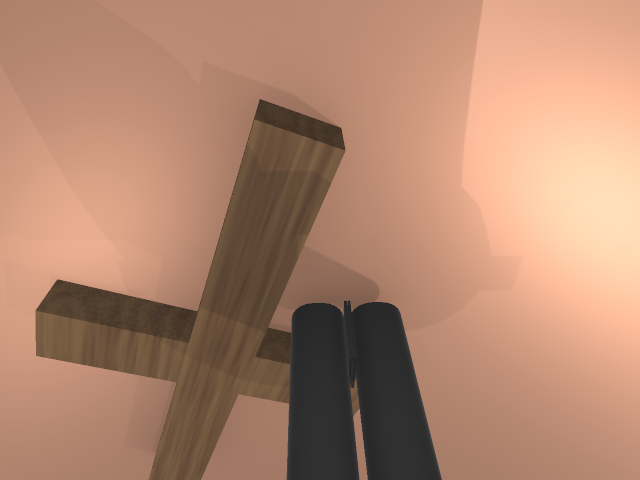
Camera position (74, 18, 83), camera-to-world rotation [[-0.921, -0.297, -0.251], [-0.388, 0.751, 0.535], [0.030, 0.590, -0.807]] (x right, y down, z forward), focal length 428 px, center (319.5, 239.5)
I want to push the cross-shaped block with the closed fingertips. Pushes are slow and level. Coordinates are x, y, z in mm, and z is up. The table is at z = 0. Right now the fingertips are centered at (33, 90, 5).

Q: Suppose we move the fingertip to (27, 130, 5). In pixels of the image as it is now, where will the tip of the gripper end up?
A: (310, 404)

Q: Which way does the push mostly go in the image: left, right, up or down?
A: down

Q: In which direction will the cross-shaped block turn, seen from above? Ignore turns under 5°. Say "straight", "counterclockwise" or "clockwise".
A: clockwise

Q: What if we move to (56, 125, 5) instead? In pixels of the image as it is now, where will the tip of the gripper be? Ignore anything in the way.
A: (228, 374)

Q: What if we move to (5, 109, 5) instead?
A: (405, 380)

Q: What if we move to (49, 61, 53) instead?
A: (359, 409)
